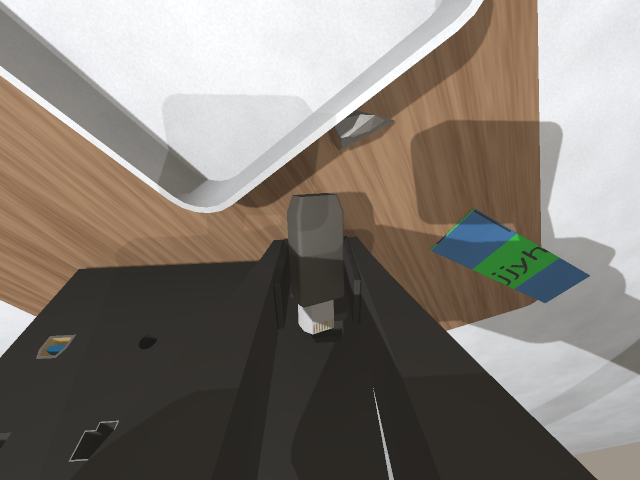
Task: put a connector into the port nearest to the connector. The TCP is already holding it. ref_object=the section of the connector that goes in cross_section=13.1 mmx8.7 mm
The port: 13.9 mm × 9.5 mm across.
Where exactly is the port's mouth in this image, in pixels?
(327, 331)

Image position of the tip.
(318, 325)

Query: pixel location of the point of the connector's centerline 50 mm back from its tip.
(314, 199)

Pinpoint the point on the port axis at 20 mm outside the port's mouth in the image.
(326, 301)

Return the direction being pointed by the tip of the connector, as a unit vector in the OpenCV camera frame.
[0.02, 0.97, 0.22]

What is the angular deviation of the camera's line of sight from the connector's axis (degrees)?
58°

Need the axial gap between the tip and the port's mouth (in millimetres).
6.8 mm

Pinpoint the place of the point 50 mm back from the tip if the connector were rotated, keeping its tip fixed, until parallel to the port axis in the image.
(314, 225)

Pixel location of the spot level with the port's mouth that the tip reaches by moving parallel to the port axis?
(318, 335)

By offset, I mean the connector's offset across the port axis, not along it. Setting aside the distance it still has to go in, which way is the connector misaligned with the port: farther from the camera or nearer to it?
Nearer

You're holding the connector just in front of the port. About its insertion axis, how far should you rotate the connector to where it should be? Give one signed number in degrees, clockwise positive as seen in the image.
+25°

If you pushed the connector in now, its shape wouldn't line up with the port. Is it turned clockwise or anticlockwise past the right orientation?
It's turned anticlockwise past it.

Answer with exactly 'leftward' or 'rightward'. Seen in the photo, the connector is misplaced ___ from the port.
leftward

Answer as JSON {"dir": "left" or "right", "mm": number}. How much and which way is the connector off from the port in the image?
{"dir": "left", "mm": 3.4}

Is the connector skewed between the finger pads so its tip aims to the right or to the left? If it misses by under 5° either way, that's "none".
none

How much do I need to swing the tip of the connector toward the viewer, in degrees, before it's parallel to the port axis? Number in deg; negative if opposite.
-26

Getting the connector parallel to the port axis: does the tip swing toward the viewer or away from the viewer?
away

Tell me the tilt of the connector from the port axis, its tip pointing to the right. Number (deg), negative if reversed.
0
